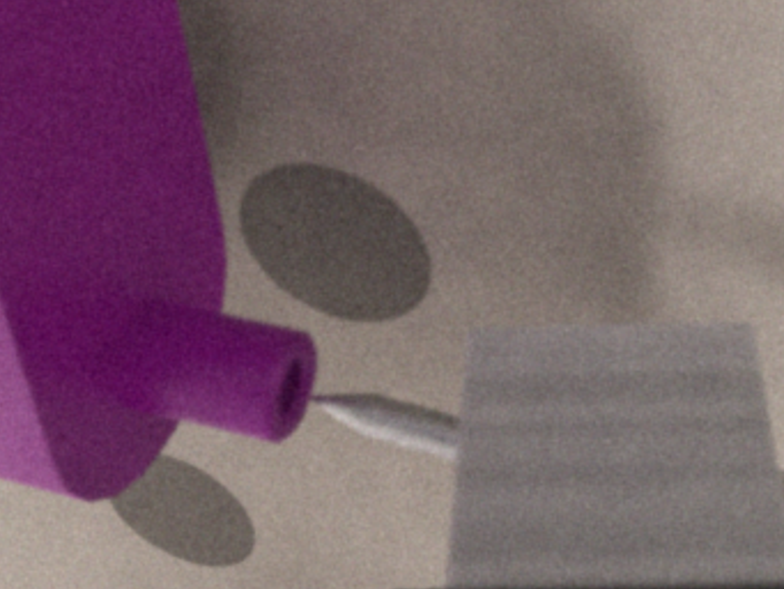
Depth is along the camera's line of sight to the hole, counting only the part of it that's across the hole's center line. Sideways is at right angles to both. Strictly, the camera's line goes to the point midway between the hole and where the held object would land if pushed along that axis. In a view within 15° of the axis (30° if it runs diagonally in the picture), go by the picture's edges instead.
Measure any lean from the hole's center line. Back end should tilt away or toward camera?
toward
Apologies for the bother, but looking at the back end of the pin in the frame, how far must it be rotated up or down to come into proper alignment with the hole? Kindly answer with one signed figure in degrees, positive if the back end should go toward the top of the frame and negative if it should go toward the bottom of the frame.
+3°
